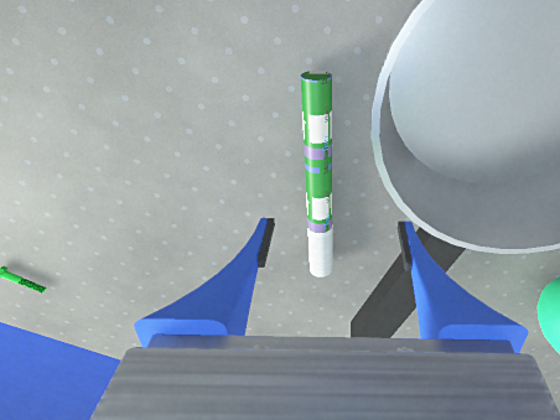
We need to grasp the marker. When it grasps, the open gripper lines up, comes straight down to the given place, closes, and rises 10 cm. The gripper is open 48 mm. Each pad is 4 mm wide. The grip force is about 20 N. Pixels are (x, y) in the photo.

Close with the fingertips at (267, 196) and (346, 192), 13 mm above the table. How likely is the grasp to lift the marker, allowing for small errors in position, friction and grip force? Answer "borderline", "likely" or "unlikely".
borderline
